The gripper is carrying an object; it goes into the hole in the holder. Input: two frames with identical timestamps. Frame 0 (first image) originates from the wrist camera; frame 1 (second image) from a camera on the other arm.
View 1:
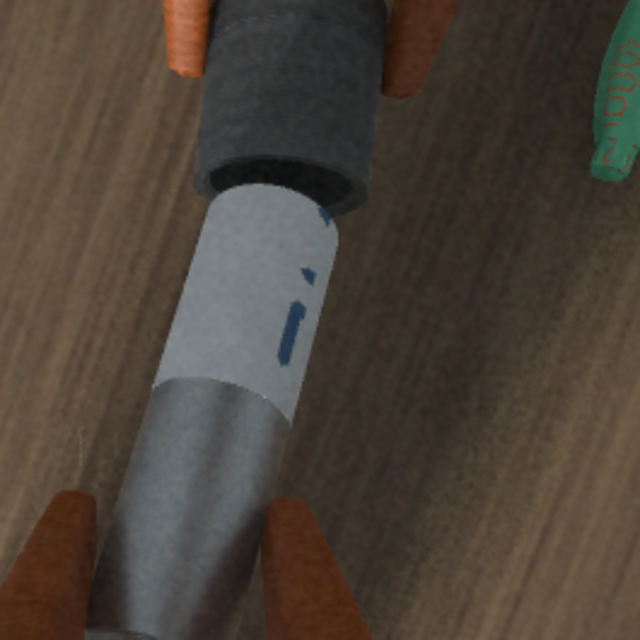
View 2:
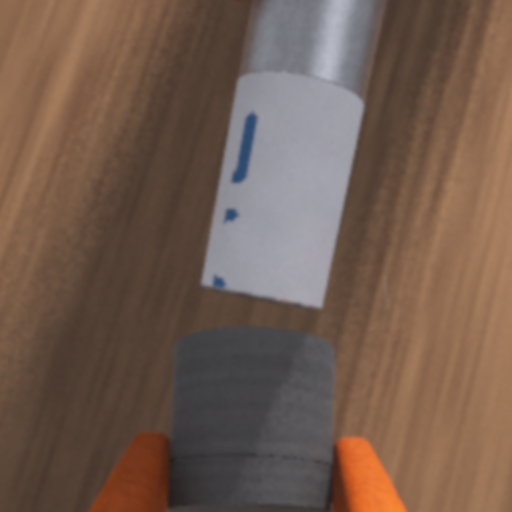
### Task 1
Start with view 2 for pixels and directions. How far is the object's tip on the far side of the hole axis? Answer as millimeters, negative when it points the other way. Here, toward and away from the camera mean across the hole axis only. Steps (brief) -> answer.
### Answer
View 2: leading end at (260, 299), hole at (254, 351)
View 1: leading end at (272, 229), hole at (279, 190)
Let g be the gap along the axis, d the offset away from view 2's camera, and s the offset to the right in view 2
s ≈ 0.8 mm
In view 2 it looks 8.9 mm out along the axis: 0.96 g - 0.28 d = 8.9
In view 1 it looks 5.7 mm out along the axis: 0.94 g + 0.34 d - 0.02 s = 5.7
Solving: g = 7.8 mm, d = -4.9 mm
=> -4.9
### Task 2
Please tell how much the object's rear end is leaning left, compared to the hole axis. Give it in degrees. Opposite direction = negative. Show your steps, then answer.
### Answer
Leading end at (260, 299)
30 mm back along its center line: (296, 115)
If it were straight, that would be at (265, 135)
The difference has a component of 28.9 px right
At about 5.88 px/mm, that's 28.9 / 5.88 = 4.9 mm
Its rear end leans asin(4.9 / 30) = 9° that way, so its leading end points left
=> -9
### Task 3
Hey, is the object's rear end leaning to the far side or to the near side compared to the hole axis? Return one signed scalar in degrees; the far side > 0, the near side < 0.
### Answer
-18
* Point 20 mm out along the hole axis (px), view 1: (266, 314)
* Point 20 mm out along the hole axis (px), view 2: (257, 242)
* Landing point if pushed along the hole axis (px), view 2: (259, 343)
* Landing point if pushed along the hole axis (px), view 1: (277, 179)
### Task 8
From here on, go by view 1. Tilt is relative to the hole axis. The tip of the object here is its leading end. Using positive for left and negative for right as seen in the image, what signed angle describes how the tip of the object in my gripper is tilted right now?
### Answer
-8°
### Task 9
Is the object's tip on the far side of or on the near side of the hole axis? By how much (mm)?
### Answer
4.9 mm to the near side
